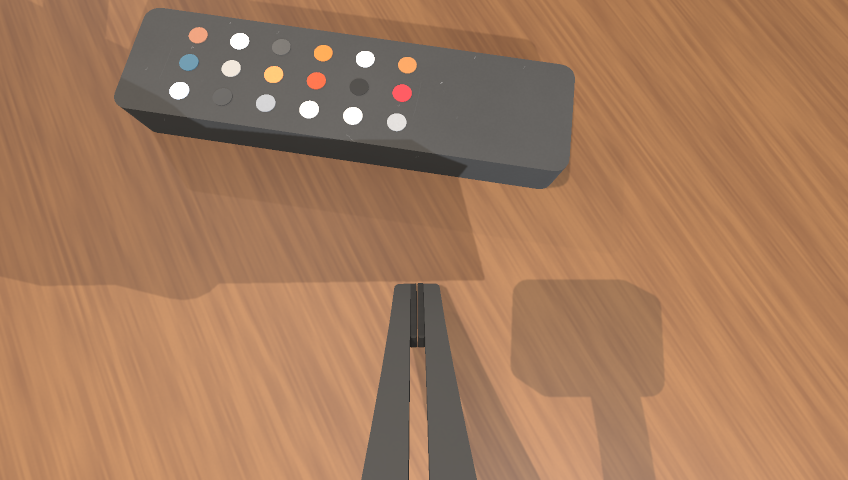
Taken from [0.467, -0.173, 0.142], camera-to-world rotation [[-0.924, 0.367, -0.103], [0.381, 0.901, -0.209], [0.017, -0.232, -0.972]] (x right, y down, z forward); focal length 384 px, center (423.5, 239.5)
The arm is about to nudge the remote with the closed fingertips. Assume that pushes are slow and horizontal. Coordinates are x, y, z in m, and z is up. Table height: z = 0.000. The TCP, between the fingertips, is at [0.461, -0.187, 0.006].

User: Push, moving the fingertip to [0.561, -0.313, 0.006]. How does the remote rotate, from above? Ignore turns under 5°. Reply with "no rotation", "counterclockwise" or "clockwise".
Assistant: no rotation

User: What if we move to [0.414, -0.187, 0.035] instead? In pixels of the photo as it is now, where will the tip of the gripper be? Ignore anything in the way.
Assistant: [565, 216]

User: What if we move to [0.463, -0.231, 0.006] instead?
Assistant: [370, 181]

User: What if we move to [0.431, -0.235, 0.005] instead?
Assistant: [442, 146]

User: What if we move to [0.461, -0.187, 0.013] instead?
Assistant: [416, 285]
